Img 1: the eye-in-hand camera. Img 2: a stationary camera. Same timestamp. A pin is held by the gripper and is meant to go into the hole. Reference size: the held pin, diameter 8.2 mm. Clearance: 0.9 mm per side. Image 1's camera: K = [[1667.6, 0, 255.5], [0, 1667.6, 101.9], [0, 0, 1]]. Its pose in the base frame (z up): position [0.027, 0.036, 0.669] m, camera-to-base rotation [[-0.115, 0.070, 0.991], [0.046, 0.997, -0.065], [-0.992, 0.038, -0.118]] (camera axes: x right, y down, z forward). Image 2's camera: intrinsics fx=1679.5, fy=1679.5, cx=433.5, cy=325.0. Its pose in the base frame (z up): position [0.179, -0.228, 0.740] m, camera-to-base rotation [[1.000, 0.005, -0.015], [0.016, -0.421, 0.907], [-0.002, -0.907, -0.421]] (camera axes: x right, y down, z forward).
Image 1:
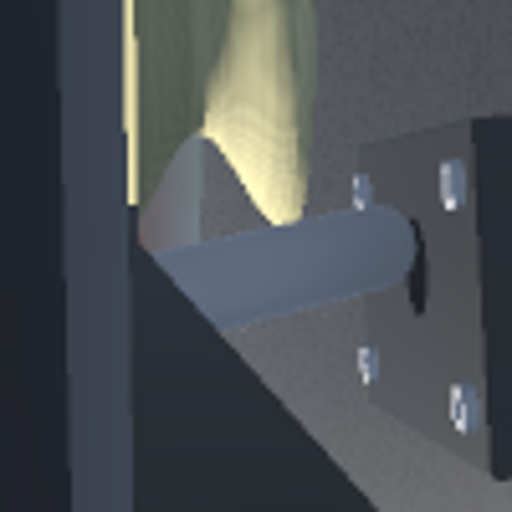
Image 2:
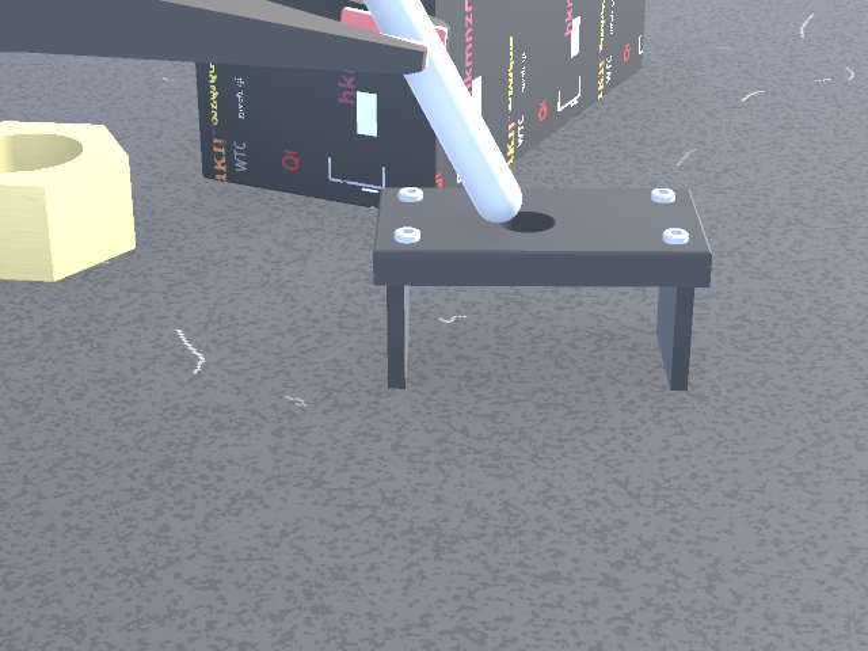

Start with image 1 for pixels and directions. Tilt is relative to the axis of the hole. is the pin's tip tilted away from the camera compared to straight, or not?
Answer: yes

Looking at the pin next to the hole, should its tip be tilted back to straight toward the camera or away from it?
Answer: Its tip should be tilted back toward the camera.

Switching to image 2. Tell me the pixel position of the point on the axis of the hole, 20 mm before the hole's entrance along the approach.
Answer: [529, 110]

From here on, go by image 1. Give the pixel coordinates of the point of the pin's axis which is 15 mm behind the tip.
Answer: [283, 269]

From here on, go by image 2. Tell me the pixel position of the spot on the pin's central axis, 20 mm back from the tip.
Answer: [453, 115]

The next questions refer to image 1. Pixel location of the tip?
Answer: [404, 239]

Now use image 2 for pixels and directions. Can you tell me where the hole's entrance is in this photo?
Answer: [526, 221]

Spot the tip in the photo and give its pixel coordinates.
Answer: [508, 219]

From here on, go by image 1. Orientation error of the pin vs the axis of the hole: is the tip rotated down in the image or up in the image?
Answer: up

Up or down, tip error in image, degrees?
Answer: Up 9°

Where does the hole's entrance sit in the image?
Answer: [416, 267]

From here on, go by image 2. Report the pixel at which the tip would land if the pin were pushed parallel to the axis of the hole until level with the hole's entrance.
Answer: [508, 227]

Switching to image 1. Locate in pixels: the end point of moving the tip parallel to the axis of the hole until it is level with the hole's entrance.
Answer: [421, 238]

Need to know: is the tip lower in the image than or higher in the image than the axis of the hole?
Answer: higher

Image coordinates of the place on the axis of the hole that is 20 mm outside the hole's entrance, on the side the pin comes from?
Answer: [215, 277]

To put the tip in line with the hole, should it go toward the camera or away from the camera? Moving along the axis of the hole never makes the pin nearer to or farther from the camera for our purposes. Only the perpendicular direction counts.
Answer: away

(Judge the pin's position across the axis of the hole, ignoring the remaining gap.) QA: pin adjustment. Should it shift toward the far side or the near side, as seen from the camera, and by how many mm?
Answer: Far side, 3 mm

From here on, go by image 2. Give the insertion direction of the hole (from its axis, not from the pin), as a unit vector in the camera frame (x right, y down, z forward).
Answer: [0.00, 0.91, 0.42]

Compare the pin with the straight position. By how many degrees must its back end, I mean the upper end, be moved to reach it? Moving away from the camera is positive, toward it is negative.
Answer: -8°
